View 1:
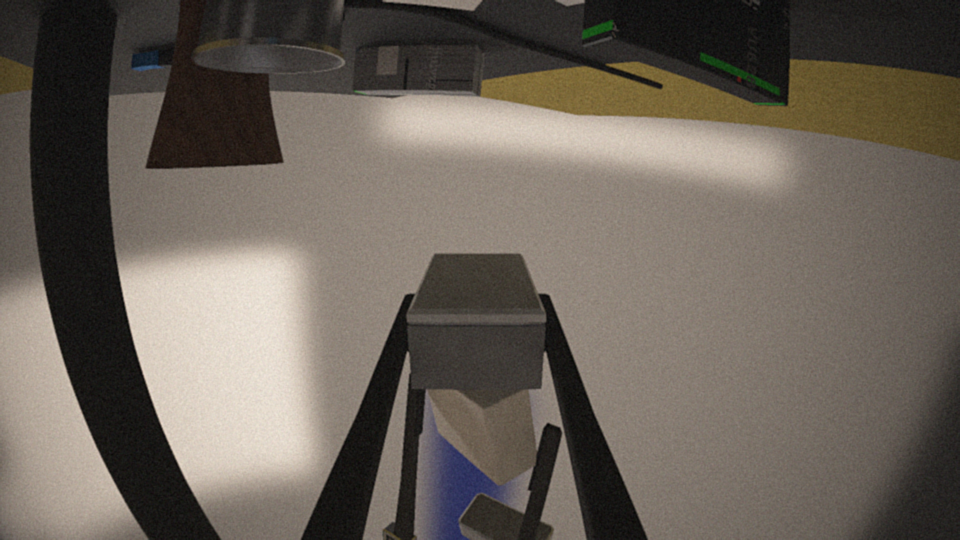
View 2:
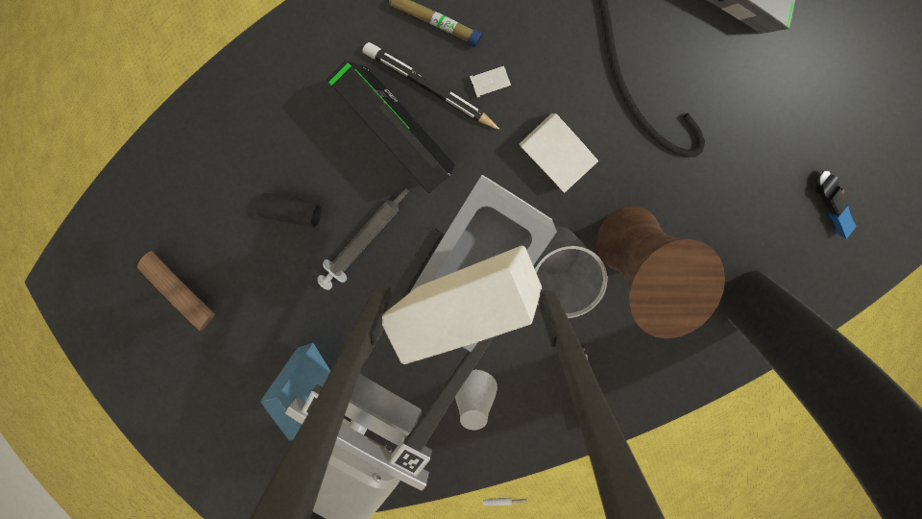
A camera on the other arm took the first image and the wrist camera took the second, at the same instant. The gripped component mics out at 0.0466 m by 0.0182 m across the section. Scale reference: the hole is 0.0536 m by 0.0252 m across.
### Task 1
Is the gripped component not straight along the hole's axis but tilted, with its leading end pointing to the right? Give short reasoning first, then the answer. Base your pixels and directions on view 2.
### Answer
Leading end at [477, 288]
30 mm back along its center line: [455, 315]
If it were straight, that would be at [468, 324]
The difference has a component of 14.9 px to the left
At about 3.18 px/mm, that's 14.9 / 3.18 = 4.7 mm
Its rear end leans asin(4.7 / 30) = 9° that way, so its leading end points to the right
Answer: yes
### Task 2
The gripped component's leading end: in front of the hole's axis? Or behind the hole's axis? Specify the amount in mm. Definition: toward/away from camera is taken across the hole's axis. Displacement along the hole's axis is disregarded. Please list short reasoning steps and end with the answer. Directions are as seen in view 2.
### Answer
View 2: leading end at [477, 288], hole at [474, 272]
View 1: leading end at [469, 373], hole at [477, 341]
Let g be the gap along the axis, d the offset away from view 2's camera, and s the offset to the right in view 2
s ≈ 2.6 mm
In view 2 it looks 5.4 mm out along the axis: 0.35 g + 0.94 d - 0.02 s = 5.4
In view 1 it looks 11.6 mm out along the axis: 0.91 g + 0.4 d - 0.13 s = 11.6
Solving: g = 12.6 mm, d = 1.1 mm
Answer: 1.1 mm behind
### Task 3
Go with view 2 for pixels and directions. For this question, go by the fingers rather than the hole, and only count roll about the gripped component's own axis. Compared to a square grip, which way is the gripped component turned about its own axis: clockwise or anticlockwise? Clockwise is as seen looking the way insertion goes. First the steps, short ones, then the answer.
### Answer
Across its leading end, its midline runs from [467, 266] to [486, 309]
Square in the fingers, that would run from [477, 265] to [476, 311]
So it's rolled about 25° anticlockwise
Answer: anticlockwise
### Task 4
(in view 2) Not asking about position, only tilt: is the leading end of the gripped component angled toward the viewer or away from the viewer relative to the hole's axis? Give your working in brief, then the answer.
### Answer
Leading end at [477, 288]
30 mm back along its center line: [455, 315]
If it were straight, that would be at [468, 324]
The difference has a component of 4.3 px toward the viewer
At about 2.83 px/mm, that's 4.3 / 2.83 = 1.5 mm
Its rear end leans asin(1.5 / 30) = 3° that way, so its leading end points away from the viewer
Answer: away
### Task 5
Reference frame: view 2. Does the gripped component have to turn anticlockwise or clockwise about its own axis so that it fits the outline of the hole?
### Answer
anticlockwise
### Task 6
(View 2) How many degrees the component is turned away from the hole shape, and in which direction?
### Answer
33° clockwise
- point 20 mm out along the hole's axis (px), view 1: [477, 390]
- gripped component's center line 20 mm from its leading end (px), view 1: [478, 418]
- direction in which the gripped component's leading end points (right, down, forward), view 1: [-0.16, -0.95, -0.26]
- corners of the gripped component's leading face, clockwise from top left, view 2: [415, 287], [524, 244], [543, 289], [434, 327]
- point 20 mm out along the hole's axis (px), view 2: [469, 291]
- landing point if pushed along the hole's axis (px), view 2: [479, 276]
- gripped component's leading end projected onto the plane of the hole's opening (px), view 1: [469, 341]
